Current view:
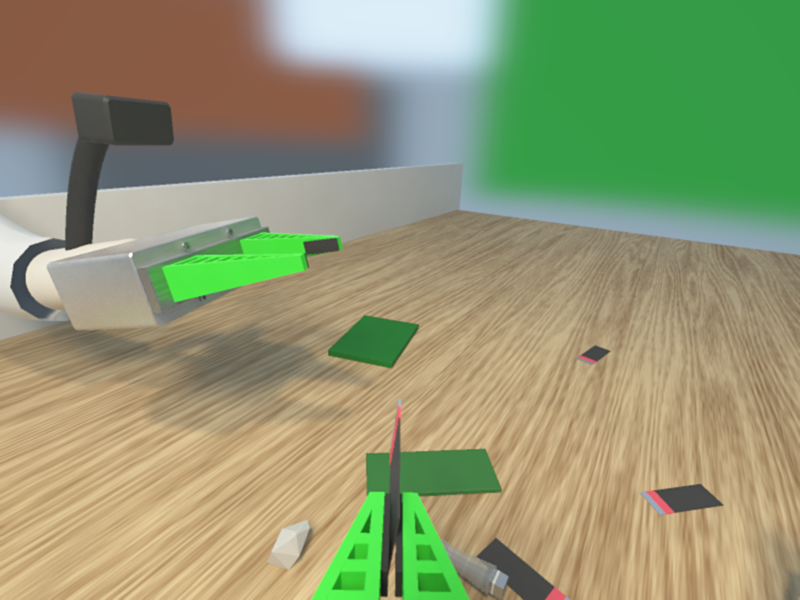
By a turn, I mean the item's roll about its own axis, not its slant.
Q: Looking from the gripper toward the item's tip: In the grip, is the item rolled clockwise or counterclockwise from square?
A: Clockwise
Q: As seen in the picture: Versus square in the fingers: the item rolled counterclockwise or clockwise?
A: Clockwise
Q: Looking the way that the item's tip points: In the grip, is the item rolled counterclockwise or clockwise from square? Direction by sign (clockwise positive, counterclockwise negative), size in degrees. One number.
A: 7.7
